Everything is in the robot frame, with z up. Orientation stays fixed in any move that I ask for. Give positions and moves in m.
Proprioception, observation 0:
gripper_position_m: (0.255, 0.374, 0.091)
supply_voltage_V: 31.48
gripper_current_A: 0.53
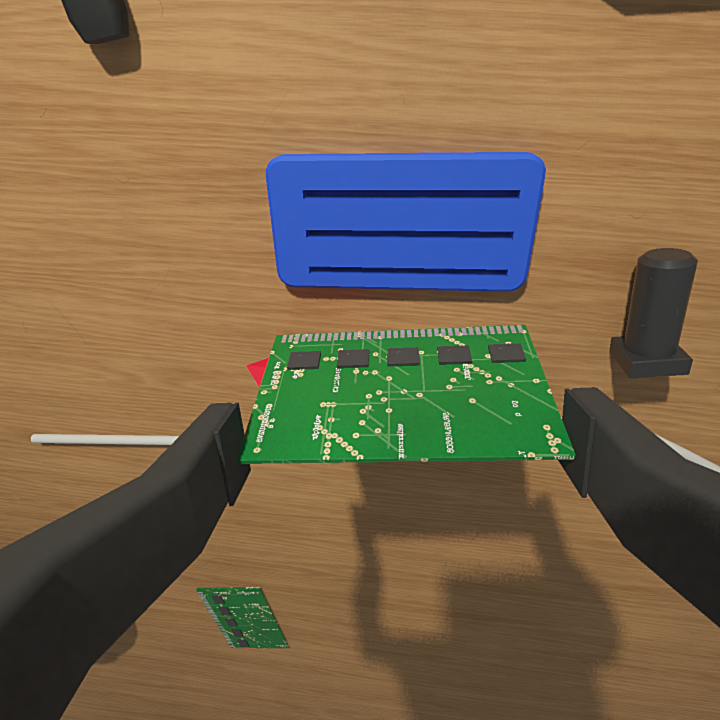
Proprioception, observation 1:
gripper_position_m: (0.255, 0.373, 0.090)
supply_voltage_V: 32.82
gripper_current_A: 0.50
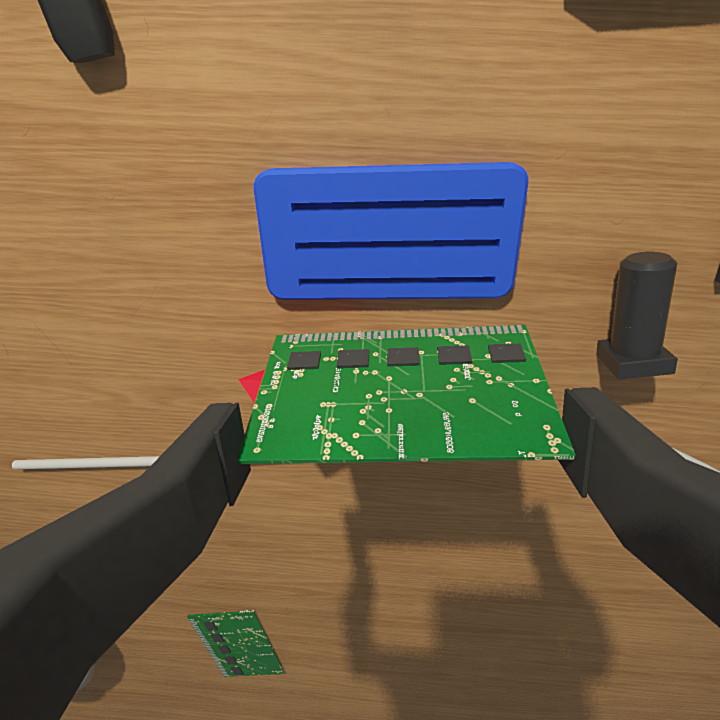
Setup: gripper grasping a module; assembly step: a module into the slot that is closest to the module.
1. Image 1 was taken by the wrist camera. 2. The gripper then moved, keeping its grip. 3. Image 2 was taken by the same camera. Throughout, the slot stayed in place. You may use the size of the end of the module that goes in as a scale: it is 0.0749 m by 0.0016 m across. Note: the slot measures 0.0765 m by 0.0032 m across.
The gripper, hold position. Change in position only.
(0.000, 0.000, 0.000)
